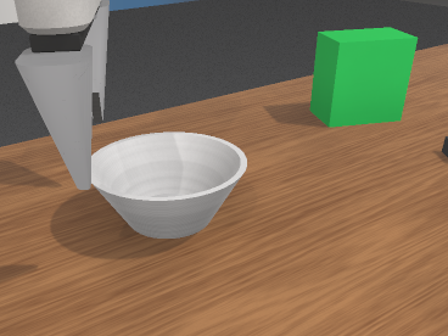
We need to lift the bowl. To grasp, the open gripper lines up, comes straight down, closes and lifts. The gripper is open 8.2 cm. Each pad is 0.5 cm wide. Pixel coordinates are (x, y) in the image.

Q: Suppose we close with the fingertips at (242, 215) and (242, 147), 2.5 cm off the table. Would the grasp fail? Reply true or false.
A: true
